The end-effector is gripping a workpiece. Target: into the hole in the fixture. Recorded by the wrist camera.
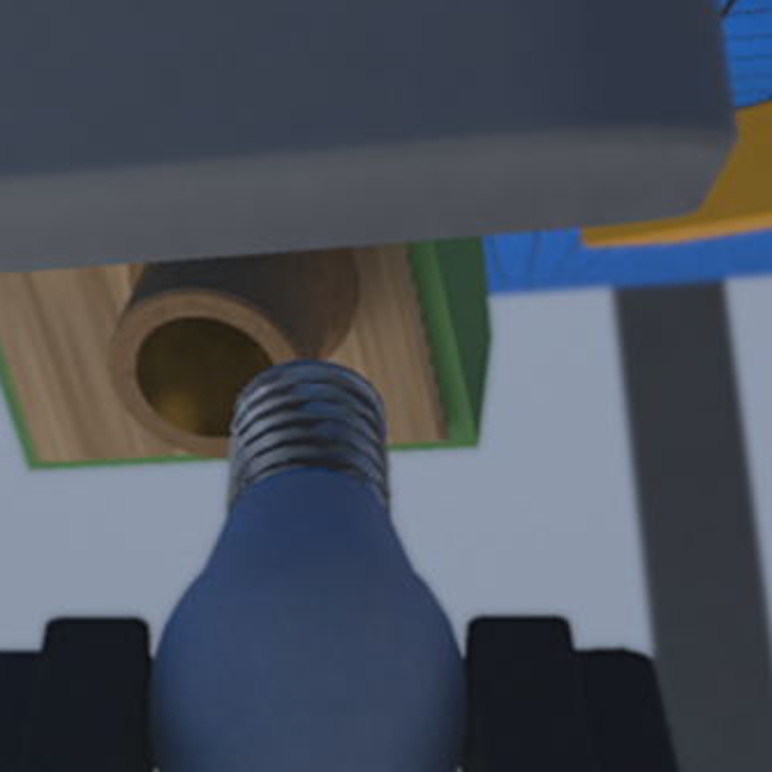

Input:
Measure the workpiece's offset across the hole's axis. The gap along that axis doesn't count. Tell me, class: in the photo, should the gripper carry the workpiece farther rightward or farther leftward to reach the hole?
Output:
It should carry it farther leftward.

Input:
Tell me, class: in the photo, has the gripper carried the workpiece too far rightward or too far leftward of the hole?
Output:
It has carried it too far rightward.

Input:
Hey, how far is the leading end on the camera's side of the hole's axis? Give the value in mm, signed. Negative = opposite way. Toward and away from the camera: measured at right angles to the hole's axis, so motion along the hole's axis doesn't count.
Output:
7.2

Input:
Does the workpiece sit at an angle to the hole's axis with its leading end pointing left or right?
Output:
left

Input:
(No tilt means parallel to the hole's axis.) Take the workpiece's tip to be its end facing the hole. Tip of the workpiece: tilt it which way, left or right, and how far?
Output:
10.6° to the right
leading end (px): [308, 417]
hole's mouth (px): [206, 378]
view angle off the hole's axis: 41.4°
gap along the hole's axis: 8.5 mm
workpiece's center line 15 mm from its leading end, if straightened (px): [268, 565]
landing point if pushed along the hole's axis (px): [328, 346]
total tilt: 10.6°
